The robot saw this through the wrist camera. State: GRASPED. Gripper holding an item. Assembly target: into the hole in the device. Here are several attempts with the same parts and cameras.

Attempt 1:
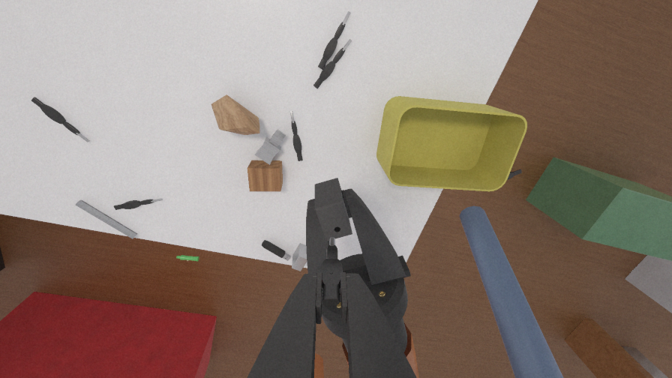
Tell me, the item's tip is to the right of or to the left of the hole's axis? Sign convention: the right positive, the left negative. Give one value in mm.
-4
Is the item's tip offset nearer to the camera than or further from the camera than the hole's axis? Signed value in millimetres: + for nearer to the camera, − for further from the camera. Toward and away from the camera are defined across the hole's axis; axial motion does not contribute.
-5
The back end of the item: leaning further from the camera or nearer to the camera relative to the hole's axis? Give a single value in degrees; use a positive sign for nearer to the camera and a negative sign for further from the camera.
13
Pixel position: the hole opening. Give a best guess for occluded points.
(337,229)
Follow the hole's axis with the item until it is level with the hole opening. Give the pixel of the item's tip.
(332,237)

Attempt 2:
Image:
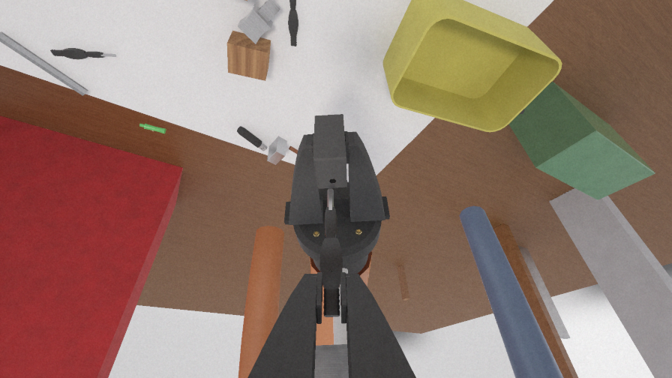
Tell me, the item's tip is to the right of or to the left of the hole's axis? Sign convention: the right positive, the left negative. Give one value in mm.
-1
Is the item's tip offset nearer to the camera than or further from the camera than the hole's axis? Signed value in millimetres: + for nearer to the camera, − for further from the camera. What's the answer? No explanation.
-1
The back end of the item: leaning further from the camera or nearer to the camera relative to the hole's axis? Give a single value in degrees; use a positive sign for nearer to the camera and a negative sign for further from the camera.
-1
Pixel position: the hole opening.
(332,181)
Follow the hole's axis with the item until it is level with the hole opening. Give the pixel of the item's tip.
(330,182)

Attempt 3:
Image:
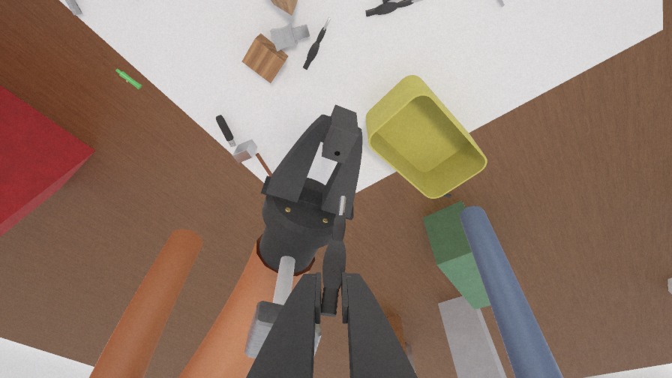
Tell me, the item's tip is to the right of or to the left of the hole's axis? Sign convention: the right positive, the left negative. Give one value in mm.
4
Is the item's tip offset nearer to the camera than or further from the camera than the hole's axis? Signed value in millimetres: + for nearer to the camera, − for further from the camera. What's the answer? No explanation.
-4
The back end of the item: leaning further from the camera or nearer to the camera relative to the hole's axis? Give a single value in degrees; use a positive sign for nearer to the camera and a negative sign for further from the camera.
-7
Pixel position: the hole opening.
(337,153)
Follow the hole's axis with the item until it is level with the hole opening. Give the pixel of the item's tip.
(342,158)

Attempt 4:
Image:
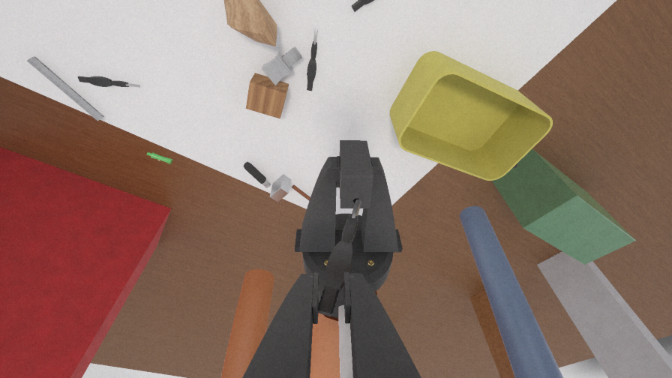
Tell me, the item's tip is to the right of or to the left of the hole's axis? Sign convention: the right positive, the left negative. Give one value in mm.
1
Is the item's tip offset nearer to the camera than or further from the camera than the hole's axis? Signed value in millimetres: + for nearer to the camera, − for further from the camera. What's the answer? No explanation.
0
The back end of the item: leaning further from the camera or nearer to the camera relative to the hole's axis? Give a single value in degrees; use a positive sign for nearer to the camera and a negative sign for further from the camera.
-1
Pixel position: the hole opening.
(356,200)
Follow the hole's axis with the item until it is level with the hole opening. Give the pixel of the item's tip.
(358,200)

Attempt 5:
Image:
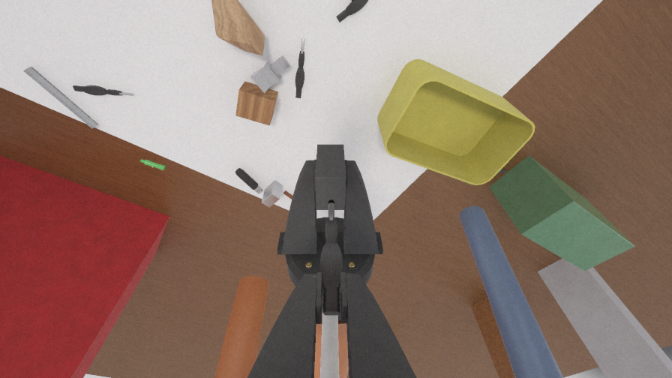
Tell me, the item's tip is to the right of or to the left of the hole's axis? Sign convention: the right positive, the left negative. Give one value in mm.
0
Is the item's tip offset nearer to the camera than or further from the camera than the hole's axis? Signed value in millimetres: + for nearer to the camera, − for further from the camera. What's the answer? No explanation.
0
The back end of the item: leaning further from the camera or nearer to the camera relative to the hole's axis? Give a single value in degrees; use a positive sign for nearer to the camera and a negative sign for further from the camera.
0
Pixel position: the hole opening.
(331,202)
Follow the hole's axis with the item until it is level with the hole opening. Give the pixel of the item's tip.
(331,202)

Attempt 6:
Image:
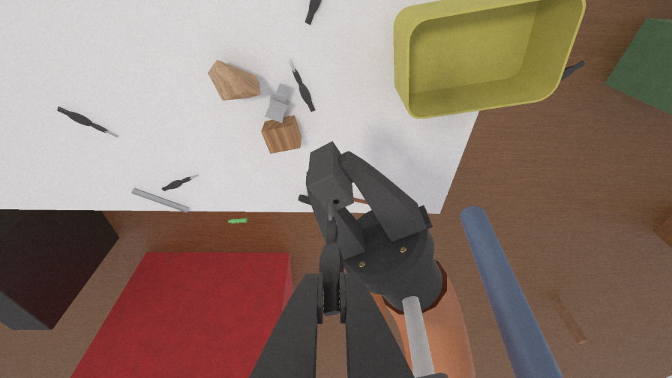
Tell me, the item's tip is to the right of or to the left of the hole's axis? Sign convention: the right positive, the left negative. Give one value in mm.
-3
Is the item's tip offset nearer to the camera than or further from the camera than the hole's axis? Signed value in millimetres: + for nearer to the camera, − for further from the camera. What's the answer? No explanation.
-2
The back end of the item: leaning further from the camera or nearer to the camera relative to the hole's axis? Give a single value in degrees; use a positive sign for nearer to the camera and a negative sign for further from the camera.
0
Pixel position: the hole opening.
(336,201)
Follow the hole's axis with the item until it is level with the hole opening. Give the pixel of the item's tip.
(331,204)
